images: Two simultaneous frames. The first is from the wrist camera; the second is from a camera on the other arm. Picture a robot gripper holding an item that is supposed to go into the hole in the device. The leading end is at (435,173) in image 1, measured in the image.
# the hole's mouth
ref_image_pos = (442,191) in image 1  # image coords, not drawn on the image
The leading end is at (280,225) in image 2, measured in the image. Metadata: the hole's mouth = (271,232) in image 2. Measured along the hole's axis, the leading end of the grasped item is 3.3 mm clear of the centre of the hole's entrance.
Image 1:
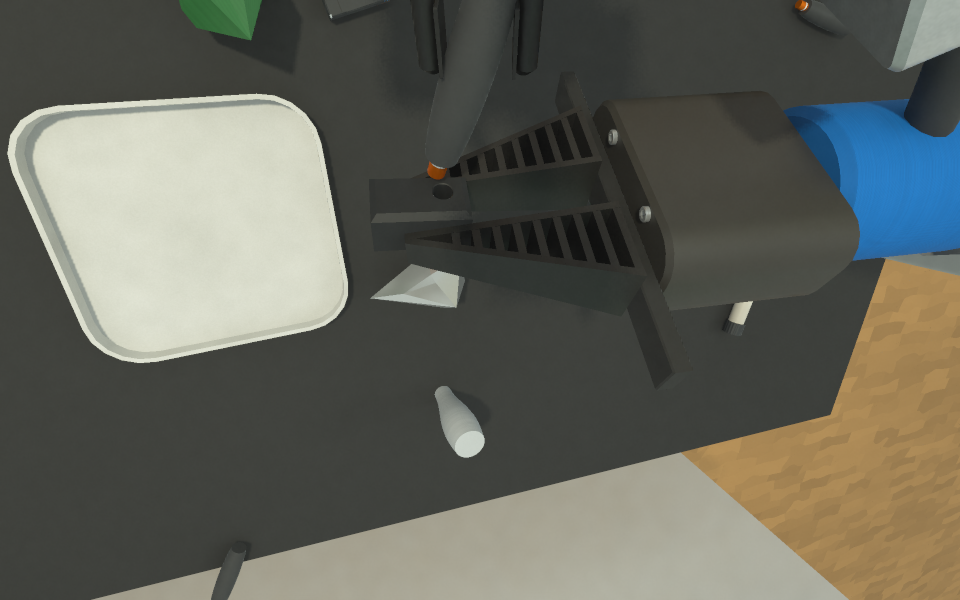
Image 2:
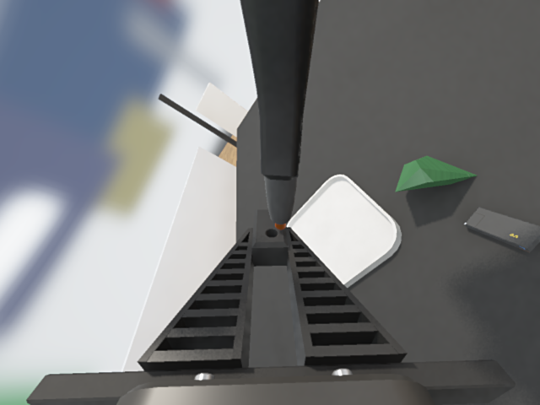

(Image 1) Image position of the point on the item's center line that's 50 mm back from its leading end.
(486,13)

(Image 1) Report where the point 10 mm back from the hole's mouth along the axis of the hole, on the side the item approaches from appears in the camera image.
(444,167)

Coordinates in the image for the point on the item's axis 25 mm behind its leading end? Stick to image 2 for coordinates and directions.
(280,189)

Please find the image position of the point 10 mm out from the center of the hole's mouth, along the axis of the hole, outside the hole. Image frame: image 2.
(271,217)

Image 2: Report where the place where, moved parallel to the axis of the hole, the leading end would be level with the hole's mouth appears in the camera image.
(280,230)

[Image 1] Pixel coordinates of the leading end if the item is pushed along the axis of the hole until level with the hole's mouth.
(435,180)

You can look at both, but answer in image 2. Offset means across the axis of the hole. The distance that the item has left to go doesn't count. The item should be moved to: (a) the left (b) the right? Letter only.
a

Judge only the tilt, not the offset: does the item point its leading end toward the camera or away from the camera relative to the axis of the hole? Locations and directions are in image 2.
Away

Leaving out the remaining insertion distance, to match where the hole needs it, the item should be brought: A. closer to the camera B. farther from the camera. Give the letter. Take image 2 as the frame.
A

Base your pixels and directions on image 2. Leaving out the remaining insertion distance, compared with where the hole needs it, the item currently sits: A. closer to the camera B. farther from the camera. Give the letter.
B

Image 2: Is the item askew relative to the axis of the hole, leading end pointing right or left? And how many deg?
Right, 1 degree

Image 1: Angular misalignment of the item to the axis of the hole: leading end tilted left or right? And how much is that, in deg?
Left, 11 degrees

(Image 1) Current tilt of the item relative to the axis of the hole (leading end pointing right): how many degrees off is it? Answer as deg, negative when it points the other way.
-11
